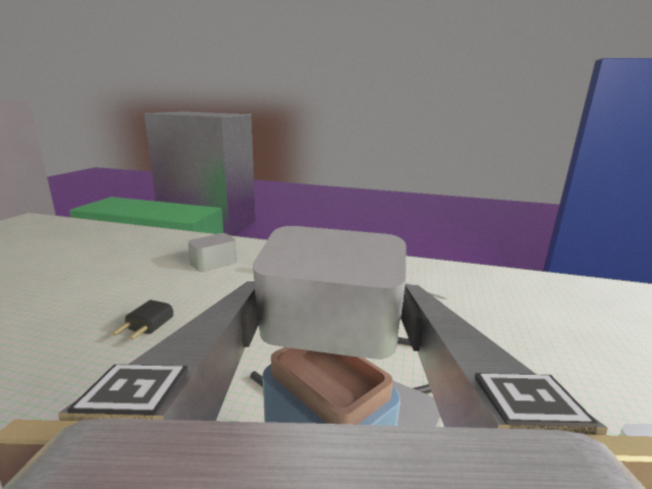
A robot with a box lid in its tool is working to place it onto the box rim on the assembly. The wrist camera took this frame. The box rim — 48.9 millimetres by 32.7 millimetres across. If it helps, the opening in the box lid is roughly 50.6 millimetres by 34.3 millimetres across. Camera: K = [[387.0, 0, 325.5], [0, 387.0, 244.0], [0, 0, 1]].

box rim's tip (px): (329, 366)
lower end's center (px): (331, 319)
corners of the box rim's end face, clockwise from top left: (266, 355), (319, 329), (397, 379), (342, 418)
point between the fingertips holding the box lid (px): (331, 296)
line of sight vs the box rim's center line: 52°
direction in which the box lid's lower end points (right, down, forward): [-0.01, 0.87, 0.49]
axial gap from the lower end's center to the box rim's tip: 22.1 mm
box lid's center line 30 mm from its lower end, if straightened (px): (333, 254)
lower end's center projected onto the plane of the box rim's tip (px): (329, 362)
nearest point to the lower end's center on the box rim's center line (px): (331, 323)
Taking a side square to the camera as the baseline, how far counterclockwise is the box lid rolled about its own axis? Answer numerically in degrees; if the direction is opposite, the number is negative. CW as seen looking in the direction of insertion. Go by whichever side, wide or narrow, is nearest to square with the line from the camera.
-9
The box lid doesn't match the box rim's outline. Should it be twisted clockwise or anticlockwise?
clockwise
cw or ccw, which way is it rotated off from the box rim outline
ccw
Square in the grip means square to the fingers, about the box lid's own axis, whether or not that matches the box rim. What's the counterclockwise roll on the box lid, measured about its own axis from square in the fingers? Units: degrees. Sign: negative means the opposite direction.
-9
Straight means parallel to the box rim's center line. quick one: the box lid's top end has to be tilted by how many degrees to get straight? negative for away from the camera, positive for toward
-9°
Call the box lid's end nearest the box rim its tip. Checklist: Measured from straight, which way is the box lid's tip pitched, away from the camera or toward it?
The tip is pitched 9° away from the camera.
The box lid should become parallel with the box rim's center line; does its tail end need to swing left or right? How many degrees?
right, 1°
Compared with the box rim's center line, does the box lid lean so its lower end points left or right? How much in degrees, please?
right, 1°
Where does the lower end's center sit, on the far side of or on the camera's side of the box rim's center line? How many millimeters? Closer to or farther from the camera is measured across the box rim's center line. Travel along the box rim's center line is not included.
far side, 2.7 mm
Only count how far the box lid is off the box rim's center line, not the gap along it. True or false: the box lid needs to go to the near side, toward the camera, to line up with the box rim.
True
